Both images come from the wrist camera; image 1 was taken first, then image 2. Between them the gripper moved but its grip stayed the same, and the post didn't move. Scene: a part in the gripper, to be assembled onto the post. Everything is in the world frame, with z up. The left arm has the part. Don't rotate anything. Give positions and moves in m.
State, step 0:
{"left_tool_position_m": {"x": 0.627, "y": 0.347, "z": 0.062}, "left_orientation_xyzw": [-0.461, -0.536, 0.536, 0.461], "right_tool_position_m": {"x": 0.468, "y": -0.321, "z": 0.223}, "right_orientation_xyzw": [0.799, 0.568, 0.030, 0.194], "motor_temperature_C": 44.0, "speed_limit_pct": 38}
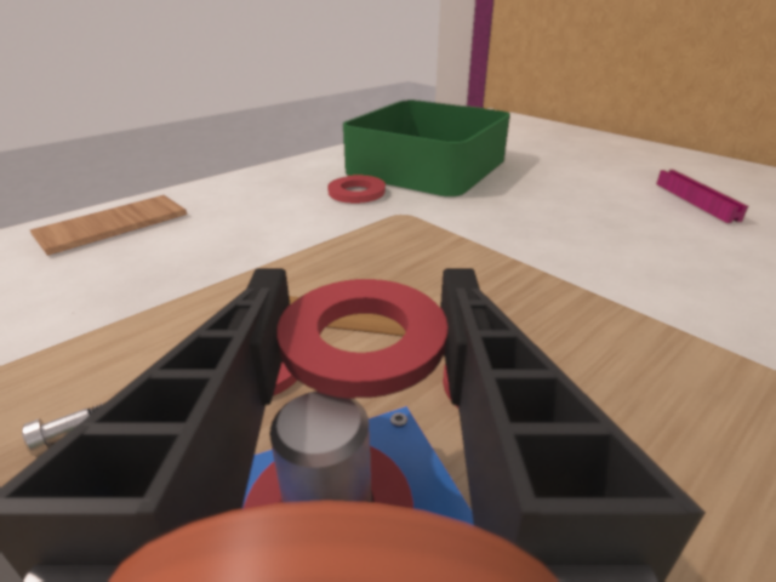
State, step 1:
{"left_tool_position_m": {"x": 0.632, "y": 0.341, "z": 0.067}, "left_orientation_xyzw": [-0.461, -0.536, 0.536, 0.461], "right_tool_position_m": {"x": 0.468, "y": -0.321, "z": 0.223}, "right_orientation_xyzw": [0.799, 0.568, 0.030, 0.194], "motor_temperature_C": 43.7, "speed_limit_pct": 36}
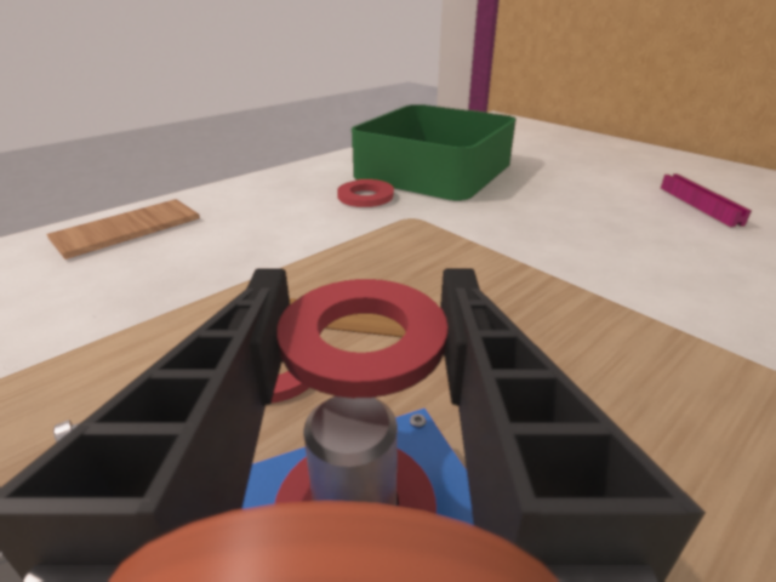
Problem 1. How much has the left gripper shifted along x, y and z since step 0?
{"x": 0.005, "y": -0.006, "z": 0.005}
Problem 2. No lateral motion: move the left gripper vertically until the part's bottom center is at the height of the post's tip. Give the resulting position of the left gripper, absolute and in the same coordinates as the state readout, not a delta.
{"x": 0.632, "y": 0.341, "z": 0.061}
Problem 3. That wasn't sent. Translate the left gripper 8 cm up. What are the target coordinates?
{"x": 0.632, "y": 0.341, "z": 0.147}
